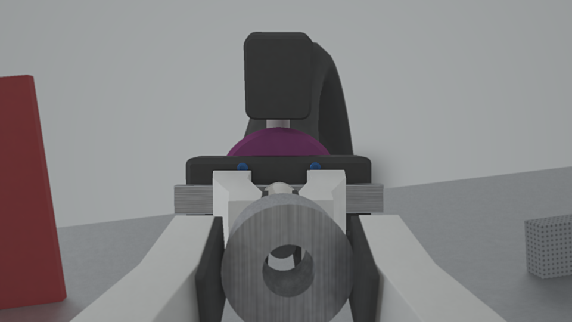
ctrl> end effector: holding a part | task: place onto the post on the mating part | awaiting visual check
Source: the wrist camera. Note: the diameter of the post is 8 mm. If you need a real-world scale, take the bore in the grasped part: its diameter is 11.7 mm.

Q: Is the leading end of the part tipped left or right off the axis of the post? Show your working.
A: Leading end at (283, 248)
10 mm back along its center line: (286, 260)
If it were straight, that would be at (284, 260)
The difference has a component of 2.3 px right
At about 4.25 px/mm, that's 2.3 / 4.25 = 0.5 mm
Its rear end leans asin(0.5 / 10) = 3° that way, so its leading end points left
Answer: Left
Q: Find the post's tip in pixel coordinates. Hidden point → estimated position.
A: (281, 244)
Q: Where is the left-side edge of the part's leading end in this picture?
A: (227, 252)
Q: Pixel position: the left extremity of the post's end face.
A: (266, 244)
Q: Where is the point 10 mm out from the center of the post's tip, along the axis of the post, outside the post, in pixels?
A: (282, 255)
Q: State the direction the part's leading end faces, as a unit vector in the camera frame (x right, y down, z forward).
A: [-0.07, -0.05, 1.00]
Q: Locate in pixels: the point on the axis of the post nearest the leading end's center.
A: (281, 244)
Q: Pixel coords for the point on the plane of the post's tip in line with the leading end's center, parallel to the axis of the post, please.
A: (283, 247)
